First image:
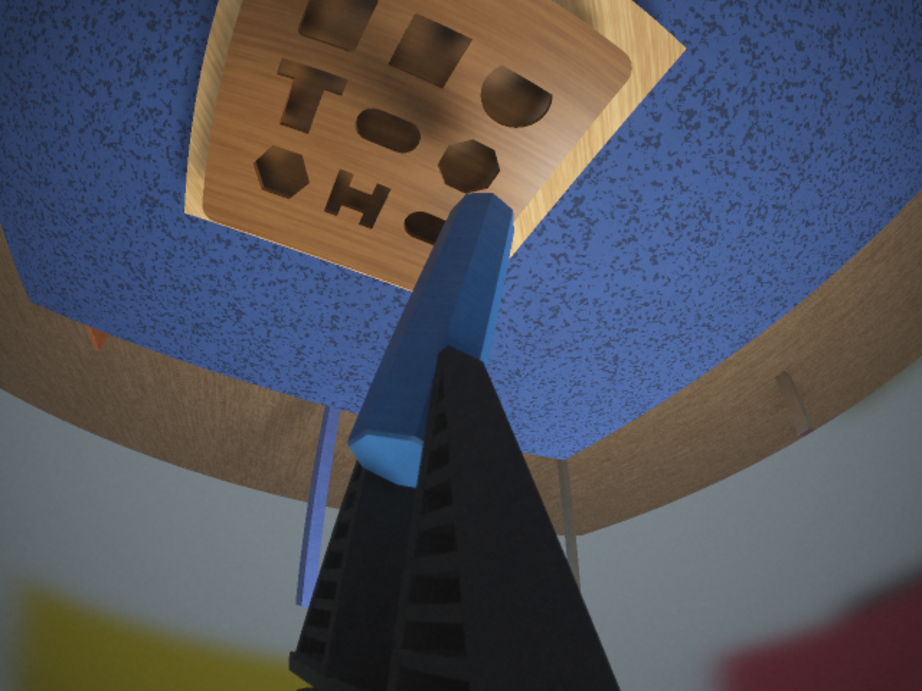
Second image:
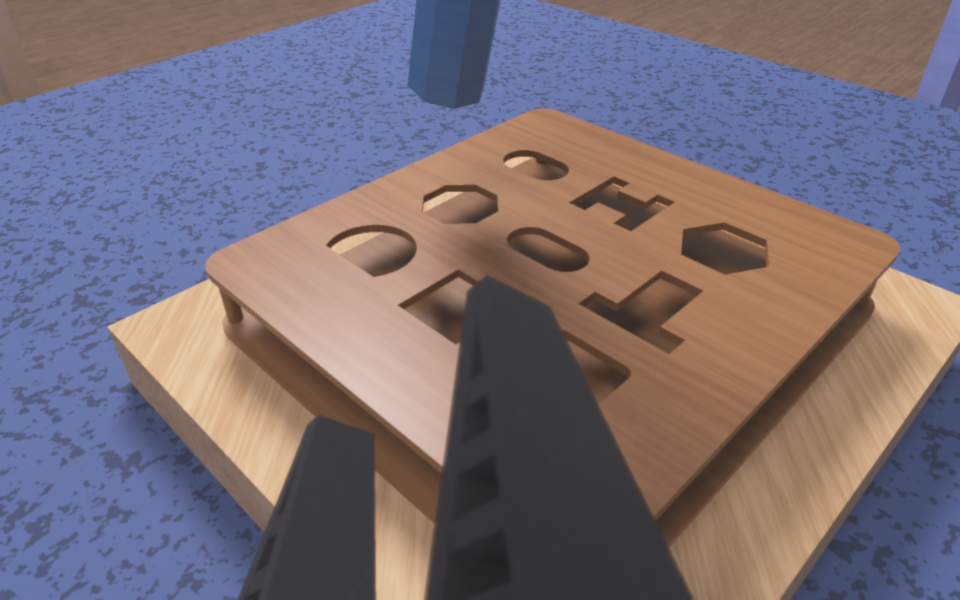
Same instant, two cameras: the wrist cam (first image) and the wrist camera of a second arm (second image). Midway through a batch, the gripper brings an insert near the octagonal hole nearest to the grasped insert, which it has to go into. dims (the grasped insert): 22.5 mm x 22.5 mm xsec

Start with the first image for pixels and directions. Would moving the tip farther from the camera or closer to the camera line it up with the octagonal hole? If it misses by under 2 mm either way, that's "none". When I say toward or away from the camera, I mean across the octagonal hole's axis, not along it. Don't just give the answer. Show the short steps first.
The first image: tip at [483, 220], octagonal hole at [469, 167]
The second image: tip at [446, 88], octagonal hole at [460, 203]
Let g be the gap along the axis, d the offset away from the first image's camera, and s the offset to the right in the first image
s ≈ 4.3 mm
In the first image it looks 19.6 mm out along the axis: 0.44 g + 0.9 d - 0.02 s = 19.6
In the second image it looks 35.3 mm out along the axis: 0.86 g + 0.5 d + 0.12 s = 35.3
Solving: g = 38.7 mm, d = 2.9 mm
Answer: Closer
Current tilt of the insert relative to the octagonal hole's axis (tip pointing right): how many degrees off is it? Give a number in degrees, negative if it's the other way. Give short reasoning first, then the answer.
Tip at [483, 220]
50 mm back along its center line: [453, 308]
If it were straight, that would be at [490, 322]
The difference has a component of 35.7 px left
At about 3.68 px/mm, that's 35.7 / 3.68 = 9.7 mm
Its rear end leans asin(9.7 / 50) = 11° that way, so its tip points right
Answer: +11
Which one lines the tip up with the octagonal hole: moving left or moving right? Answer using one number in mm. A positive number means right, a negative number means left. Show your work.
Tip at [483, 220], octagonal hole at [469, 167]
Gap along the axis ≈ 38.9 mm
Pushed straight in, it lands at [479, 172]
Its miss has a component of 9.7 px right
Scale that way ≈ 2.29 px/mm
Offset = 9.7 / 2.29 = 4.2 mm
Answer: -4.2
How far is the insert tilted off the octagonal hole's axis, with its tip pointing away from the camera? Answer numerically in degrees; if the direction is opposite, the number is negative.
+6
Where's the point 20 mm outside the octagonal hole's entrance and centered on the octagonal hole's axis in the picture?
[470, 189]
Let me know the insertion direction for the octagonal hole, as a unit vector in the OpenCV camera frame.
[0.00, -0.78, 0.62]
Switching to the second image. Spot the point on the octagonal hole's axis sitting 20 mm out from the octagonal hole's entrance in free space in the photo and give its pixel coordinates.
[458, 149]
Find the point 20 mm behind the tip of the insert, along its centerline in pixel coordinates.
[455, 26]
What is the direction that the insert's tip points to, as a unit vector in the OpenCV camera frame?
[-0.16, 0.68, 0.71]
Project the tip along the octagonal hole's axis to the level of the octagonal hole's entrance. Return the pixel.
[450, 198]
